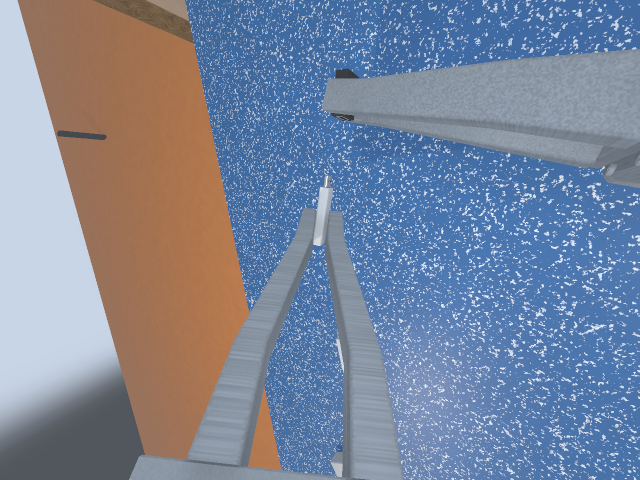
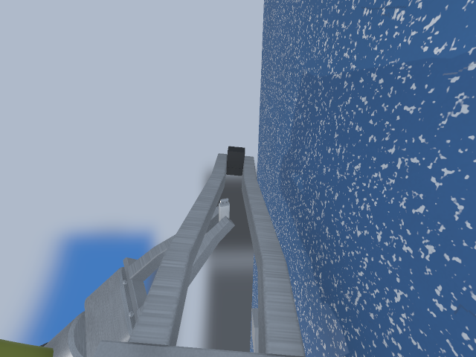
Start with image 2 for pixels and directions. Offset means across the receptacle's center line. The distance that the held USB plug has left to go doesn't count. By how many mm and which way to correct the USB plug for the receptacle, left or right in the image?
7.3 mm right
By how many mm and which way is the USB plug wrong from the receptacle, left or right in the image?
7.3 mm left
